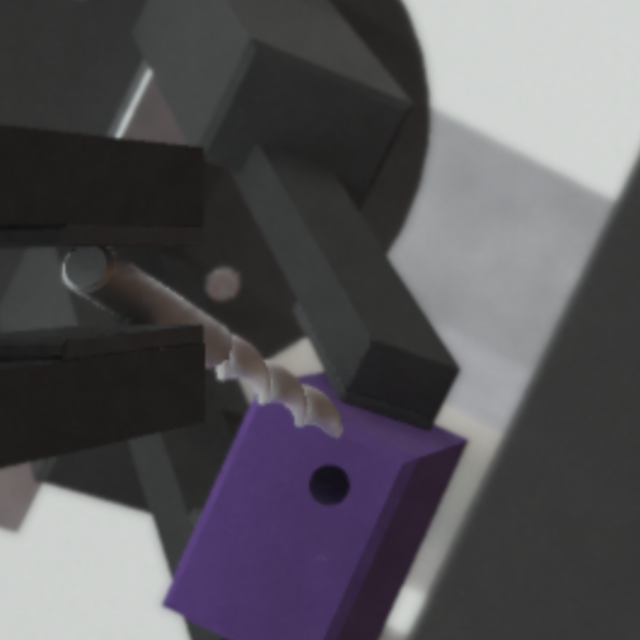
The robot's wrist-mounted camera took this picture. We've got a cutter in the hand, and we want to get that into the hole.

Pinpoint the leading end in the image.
(328, 421)

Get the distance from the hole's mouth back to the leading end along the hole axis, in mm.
7.1 mm

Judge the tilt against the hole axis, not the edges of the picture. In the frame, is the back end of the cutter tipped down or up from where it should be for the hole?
up

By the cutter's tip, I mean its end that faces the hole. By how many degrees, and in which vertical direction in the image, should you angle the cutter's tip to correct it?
16° up

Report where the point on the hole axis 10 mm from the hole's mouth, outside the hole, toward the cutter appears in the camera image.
(292, 498)

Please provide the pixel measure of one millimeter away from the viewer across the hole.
10.9

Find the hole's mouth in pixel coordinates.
(329, 485)

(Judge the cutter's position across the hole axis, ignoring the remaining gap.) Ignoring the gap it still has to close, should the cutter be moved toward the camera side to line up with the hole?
No

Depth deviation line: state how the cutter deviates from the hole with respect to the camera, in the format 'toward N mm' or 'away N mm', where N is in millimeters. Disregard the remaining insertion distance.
toward 3.9 mm

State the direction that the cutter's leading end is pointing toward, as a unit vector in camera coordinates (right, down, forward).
[0.10, 0.33, 0.94]

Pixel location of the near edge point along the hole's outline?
(349, 479)
